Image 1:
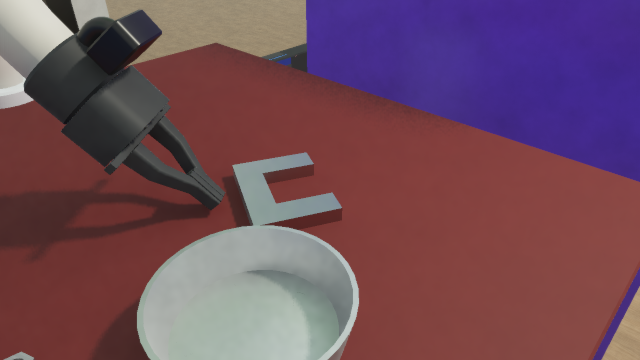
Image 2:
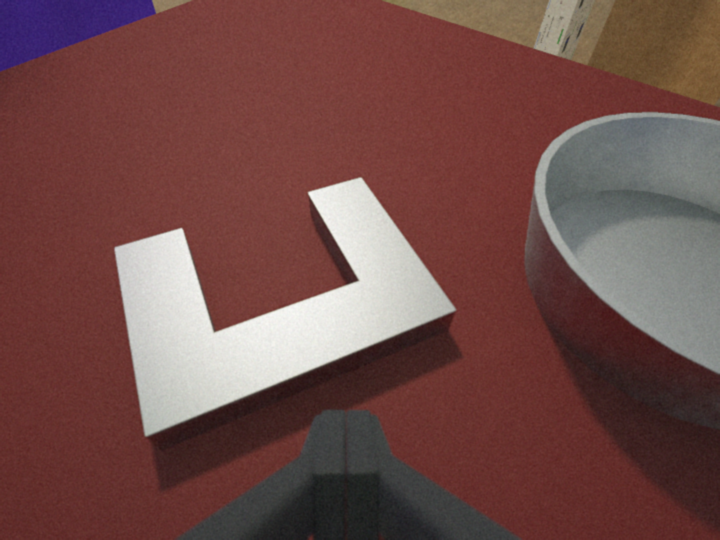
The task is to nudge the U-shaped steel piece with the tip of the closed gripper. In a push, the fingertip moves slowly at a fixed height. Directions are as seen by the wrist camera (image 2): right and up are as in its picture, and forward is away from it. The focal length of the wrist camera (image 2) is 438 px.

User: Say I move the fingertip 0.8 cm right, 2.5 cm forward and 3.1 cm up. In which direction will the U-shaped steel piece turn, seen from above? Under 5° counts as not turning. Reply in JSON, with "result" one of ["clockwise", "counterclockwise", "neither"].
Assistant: {"result": "counterclockwise"}

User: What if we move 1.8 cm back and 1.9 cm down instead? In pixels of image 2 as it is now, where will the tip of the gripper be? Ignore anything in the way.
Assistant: [343, 537]
